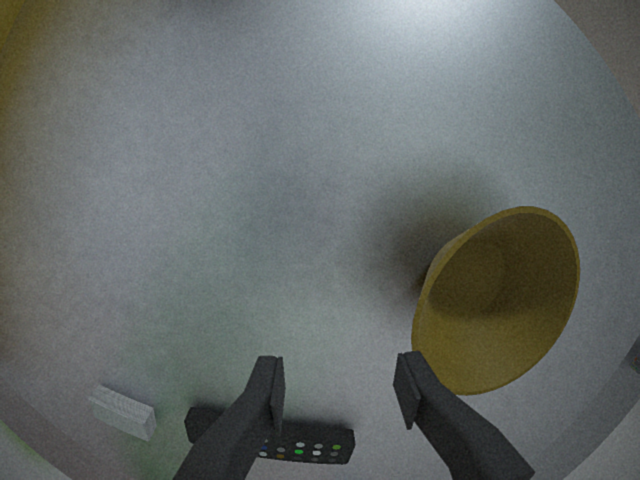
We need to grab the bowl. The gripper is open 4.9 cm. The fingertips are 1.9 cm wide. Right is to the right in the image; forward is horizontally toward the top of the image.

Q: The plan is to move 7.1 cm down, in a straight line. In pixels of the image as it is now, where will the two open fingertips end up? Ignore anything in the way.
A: [294, 300] and [369, 299]

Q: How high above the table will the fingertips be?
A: 0.3 cm

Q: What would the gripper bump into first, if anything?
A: The bowl
